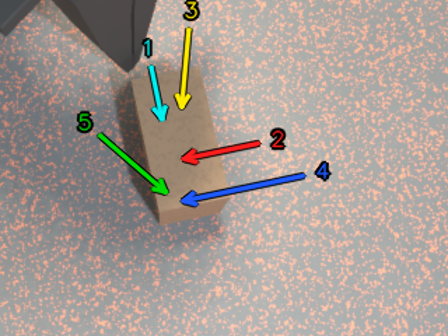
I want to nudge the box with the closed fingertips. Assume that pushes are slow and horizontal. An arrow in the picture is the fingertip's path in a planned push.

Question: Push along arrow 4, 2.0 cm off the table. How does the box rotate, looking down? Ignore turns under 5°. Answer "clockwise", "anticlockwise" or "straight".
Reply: clockwise
